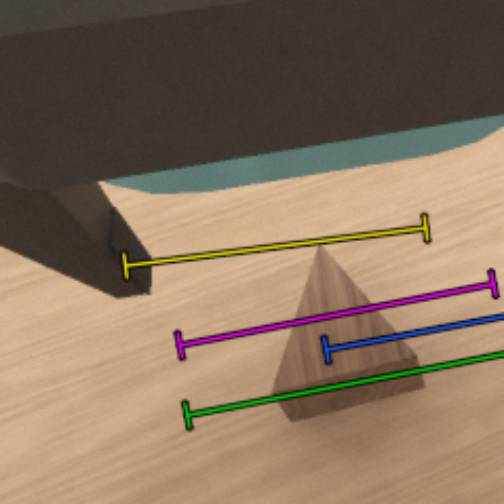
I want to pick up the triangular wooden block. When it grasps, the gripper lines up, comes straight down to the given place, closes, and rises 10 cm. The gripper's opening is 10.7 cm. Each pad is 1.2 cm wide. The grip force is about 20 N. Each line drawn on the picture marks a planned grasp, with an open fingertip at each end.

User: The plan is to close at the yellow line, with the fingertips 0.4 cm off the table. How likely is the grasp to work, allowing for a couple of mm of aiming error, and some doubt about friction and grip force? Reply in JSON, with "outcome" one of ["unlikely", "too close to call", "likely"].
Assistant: {"outcome": "unlikely"}
